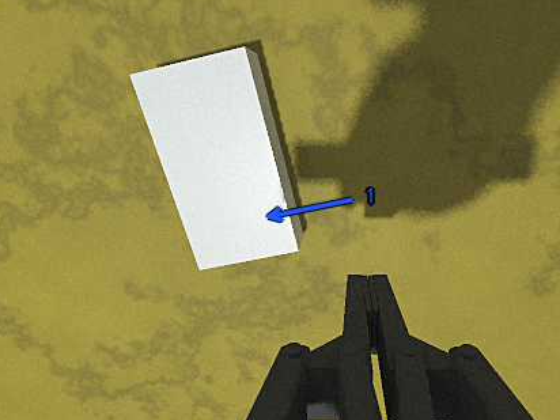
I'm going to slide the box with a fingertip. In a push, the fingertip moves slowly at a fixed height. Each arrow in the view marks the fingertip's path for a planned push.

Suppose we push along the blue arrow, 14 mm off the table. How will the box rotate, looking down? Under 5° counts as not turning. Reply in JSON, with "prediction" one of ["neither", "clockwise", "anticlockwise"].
{"prediction": "clockwise"}
